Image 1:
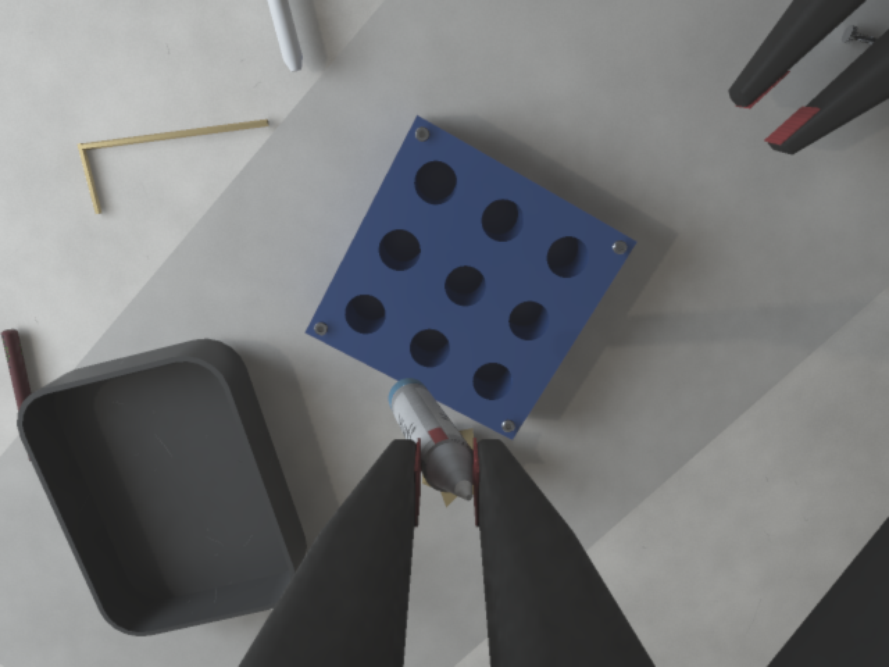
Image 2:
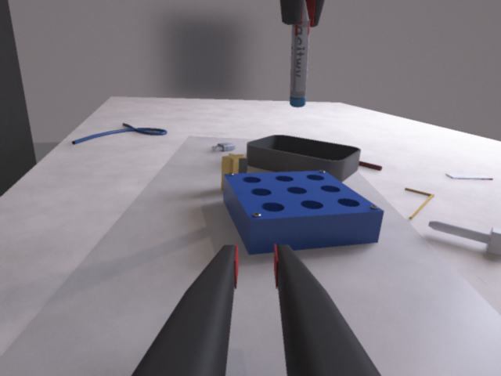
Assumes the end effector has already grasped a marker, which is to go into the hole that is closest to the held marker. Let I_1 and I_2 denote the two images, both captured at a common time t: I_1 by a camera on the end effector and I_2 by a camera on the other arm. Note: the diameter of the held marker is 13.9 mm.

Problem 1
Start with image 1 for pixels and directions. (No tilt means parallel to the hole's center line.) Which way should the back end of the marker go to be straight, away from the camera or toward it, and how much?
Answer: Away from the camera, 8 degrees.

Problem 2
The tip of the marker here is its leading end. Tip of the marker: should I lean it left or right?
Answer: Right.

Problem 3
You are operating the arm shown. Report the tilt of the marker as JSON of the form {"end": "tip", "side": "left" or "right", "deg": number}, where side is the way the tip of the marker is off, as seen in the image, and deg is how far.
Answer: {"end": "tip", "side": "left", "deg": 11}

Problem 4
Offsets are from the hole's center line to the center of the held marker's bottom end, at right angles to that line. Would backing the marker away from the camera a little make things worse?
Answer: No

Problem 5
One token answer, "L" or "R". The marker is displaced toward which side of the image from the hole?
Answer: L

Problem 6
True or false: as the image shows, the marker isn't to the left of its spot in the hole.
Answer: False

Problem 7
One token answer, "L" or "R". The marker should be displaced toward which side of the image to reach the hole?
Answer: R
